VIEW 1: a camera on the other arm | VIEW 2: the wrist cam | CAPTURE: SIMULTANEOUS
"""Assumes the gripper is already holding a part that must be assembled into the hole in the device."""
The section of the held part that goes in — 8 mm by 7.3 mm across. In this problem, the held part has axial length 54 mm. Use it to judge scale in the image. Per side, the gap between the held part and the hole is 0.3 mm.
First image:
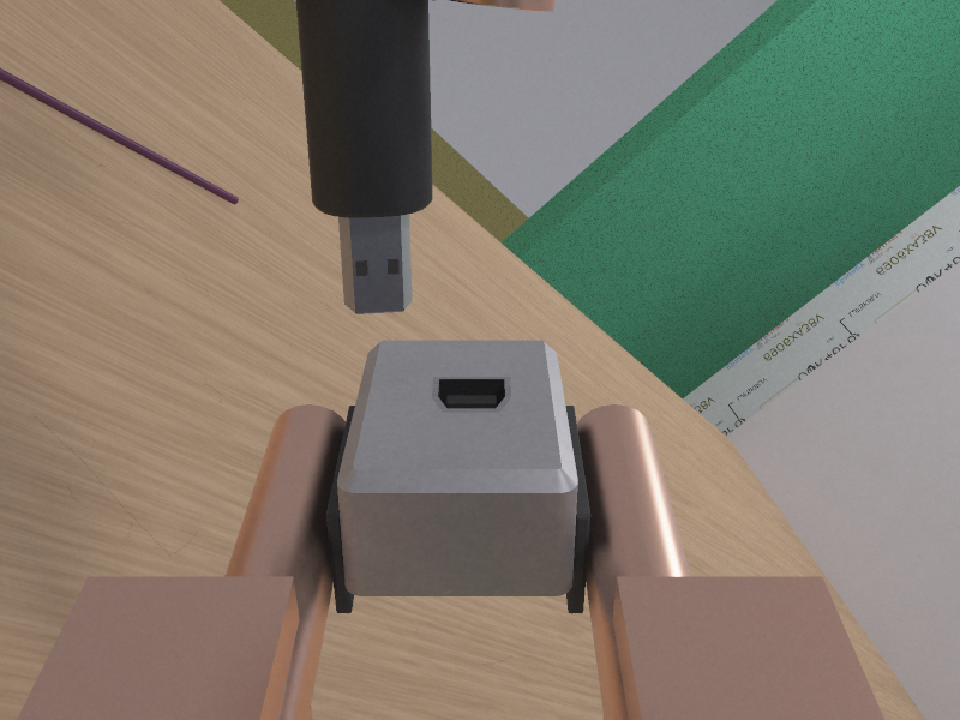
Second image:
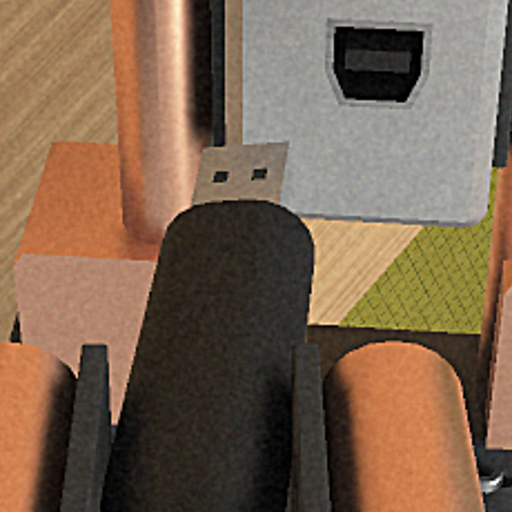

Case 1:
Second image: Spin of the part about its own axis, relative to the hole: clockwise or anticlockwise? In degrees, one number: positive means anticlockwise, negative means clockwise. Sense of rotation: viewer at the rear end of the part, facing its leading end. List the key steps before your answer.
Across its leading end, its midline runs from [209, 179] to [294, 173]
Matched to the hole, that would run from [209, 174] to [294, 179]
So it's rolled about 9° anticlockwise
Answer: 9
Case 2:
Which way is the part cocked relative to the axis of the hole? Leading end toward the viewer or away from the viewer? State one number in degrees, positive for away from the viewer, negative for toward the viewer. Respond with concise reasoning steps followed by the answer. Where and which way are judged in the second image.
If it were straight, the part would be seen about 32° from end-on
It's seen about 32° from end-on
Its rear end leans 32 - 32 = 0°
Answer: 0
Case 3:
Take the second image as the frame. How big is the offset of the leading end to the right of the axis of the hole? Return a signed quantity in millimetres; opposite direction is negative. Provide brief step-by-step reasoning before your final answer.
Leading end at [251, 176], hole at [377, 64]
Gap along the axis ≈ 14.9 mm
Pushed straight in, it lands at [265, 99]
Its miss has a component of 106.3 px to the left
Scale that way ≈ 10.05 px/mm
Offset = 106.3 / 10.05 = 10.6 mm
Answer: -10.6
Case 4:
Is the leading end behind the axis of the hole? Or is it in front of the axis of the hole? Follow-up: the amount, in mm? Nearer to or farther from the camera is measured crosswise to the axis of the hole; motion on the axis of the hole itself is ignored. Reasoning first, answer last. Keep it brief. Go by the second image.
The second image: leading end at [251, 176], hole at [377, 64]
The first image: leading end at [378, 301], hole at [471, 394]
Let g be the gap along the axis, d the offset away from the second image's camera, and s the offset to the right in the second image
s ≈ -10.6 mm
In the second image it looks 11.2 mm out along the axis: 0.47 g + 0.88 d + 0.06 s = 11.2
In the first image it looks 11.0 mm out along the axis: 0.88 g - 0.47 d - 0.04 s = 11.0
Solving: g = 14.9 mm, d = 5.5 mm
Answer: behind, 5.5 mm
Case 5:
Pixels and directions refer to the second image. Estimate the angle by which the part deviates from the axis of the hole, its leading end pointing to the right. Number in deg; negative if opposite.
0
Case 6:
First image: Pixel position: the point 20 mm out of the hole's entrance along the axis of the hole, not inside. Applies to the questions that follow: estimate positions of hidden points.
[471, 247]
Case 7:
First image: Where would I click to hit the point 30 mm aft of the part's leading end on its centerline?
[364, 37]
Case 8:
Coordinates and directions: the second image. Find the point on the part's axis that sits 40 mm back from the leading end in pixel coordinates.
[202, 456]
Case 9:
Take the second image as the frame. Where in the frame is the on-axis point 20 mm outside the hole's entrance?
[369, 170]
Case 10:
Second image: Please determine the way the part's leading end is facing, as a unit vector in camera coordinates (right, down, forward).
[0.08, -0.58, 0.81]
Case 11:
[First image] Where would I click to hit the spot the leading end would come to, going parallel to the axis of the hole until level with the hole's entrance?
[383, 411]
